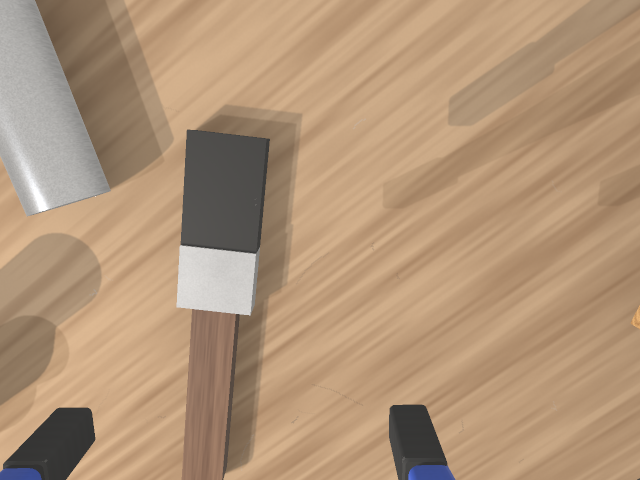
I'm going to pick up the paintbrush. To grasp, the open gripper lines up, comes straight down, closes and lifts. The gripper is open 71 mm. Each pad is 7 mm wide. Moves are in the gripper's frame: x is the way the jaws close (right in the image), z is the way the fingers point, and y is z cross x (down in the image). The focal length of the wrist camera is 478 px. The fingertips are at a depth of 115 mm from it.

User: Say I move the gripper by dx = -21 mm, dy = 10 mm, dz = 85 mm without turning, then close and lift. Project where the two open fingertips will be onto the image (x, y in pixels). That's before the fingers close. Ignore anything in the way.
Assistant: (141, 326) and (309, 325)

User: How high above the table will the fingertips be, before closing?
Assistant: 9 mm

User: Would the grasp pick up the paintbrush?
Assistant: Yes.
